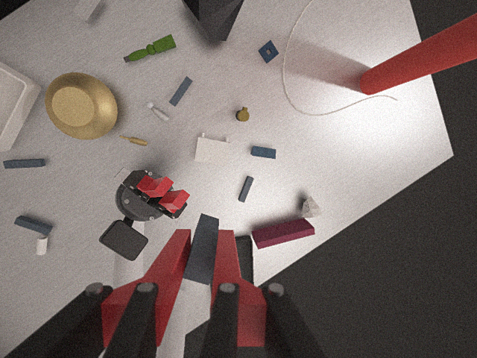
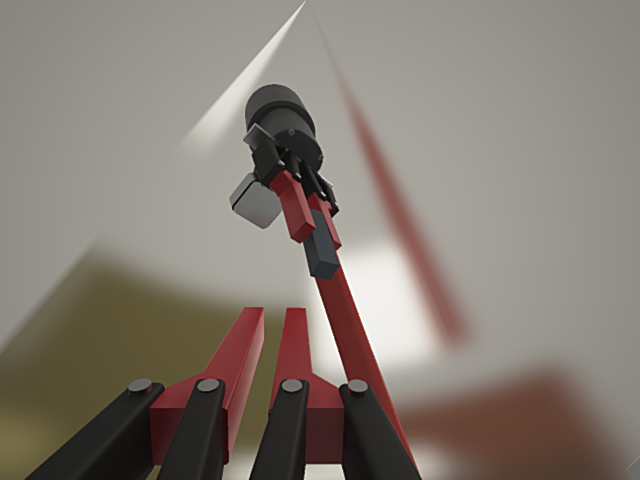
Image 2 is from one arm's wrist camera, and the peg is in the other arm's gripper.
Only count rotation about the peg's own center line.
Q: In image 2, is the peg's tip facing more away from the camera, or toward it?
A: toward
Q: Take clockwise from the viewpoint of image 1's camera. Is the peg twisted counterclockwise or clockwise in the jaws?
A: clockwise
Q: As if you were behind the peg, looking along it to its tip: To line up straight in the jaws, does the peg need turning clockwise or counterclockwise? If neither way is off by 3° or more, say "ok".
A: counterclockwise
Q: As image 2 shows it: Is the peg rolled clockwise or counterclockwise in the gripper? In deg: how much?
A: counterclockwise, 18°
